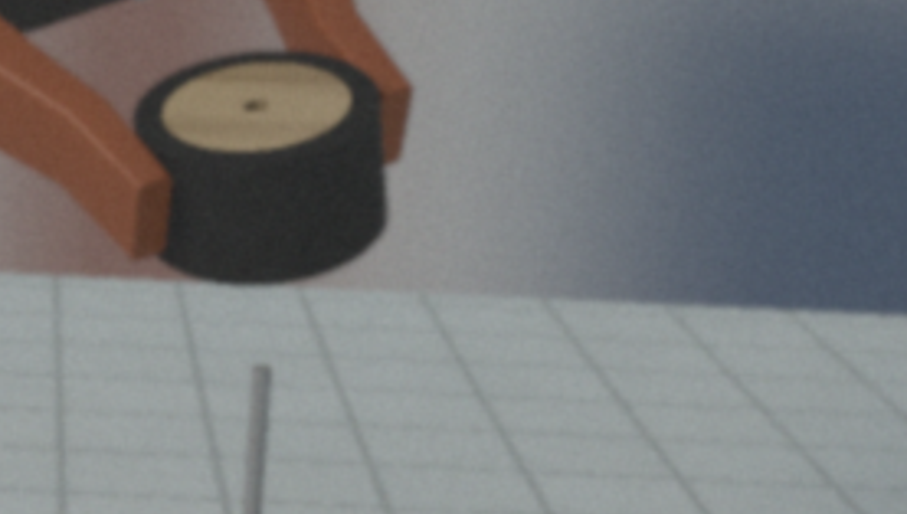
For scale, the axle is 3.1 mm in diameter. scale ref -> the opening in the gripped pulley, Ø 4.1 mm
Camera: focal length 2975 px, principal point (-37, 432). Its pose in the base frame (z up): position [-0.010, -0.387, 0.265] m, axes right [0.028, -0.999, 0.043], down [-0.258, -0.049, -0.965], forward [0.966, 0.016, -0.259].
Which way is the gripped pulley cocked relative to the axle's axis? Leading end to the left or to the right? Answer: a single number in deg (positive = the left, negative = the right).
-8

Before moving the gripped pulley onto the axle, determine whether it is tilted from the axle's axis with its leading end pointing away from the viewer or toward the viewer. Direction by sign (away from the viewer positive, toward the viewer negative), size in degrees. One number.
+19

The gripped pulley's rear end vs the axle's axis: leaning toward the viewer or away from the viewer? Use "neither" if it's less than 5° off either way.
toward

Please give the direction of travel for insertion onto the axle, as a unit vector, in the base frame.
[0.00, 0.00, -1.00]

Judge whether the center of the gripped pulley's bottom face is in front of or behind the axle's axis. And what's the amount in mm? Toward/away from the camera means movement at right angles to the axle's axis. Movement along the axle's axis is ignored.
Can't tell exactly from this view: somewhere between 1 mm in front and 9 mm behind. A closer look or another angle would help.

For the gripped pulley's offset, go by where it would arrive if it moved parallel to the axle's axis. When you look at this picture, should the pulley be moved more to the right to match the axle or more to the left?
right

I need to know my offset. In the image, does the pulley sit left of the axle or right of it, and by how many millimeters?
Left of it, 1 mm

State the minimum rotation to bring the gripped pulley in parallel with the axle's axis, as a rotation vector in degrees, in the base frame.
[10, 18, 0]
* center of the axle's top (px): (262, 367)
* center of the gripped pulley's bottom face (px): (267, 227)
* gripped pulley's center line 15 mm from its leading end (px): (259, 142)
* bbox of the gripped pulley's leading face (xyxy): [147, 169, 388, 289]
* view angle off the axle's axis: 77°
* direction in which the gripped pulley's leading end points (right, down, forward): [0.13, 0.83, 0.54]
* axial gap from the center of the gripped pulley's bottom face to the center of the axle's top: 22 mm
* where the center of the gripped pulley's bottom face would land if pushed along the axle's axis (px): (257, 365)
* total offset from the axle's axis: 1 mm
